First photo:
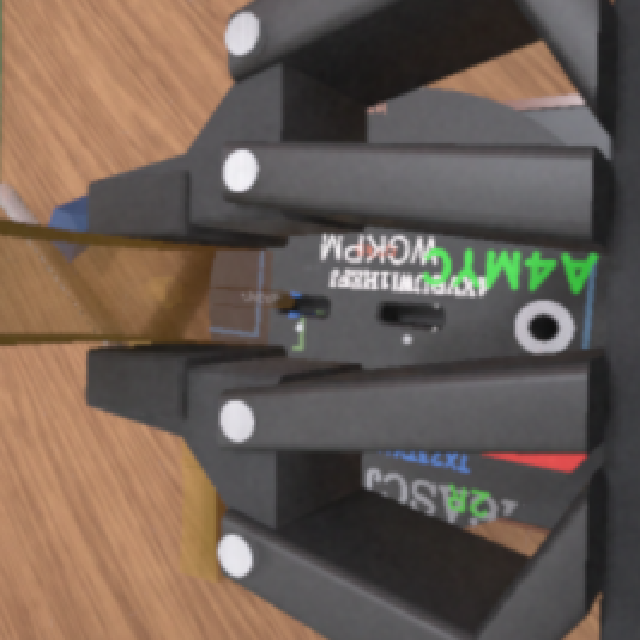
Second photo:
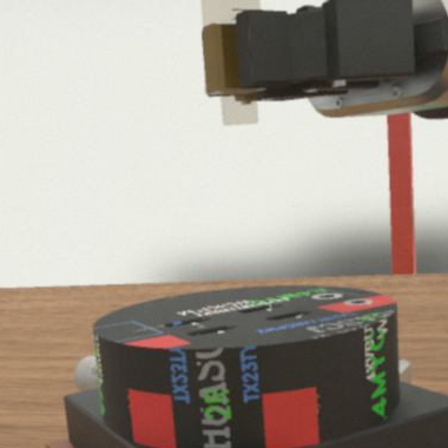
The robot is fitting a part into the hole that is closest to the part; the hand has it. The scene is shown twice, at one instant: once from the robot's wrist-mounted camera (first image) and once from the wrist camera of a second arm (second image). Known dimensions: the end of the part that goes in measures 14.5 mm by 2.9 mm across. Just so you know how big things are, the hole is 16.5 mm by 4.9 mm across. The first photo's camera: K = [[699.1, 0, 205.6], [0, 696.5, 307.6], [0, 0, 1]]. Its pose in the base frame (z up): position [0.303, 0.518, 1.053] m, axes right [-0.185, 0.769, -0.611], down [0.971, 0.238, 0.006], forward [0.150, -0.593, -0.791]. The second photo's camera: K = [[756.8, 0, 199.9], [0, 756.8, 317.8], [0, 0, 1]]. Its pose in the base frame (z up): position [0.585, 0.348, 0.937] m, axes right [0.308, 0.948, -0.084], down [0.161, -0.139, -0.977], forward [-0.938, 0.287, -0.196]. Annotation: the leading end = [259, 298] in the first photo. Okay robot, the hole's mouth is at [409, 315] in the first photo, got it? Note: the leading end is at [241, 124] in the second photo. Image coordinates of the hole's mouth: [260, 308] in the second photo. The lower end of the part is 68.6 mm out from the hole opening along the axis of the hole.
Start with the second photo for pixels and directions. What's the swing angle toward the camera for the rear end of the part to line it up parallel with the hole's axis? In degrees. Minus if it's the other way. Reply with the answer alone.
1
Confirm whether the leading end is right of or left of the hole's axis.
Left
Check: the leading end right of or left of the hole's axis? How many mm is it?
Left, 2 mm
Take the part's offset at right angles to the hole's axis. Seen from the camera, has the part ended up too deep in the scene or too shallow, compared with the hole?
Too deep
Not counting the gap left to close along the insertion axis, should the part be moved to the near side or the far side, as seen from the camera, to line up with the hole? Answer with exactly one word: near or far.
near
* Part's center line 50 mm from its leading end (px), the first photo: [24, 285]
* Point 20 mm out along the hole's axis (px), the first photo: [376, 316]
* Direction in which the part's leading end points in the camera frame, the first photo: [0.61, 0.02, 0.79]
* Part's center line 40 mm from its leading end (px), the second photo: [231, 9]
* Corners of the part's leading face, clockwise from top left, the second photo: [223, 125], [227, 124], [258, 122], [254, 123]
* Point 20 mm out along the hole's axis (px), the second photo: [256, 256]
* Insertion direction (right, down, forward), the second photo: [0.08, 0.98, 0.20]
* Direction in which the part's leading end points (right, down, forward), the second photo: [0.10, 0.98, 0.17]
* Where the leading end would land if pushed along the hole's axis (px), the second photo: [254, 307]
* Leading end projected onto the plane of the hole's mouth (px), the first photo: [409, 299]
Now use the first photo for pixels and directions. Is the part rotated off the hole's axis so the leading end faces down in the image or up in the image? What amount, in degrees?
Down, 2°
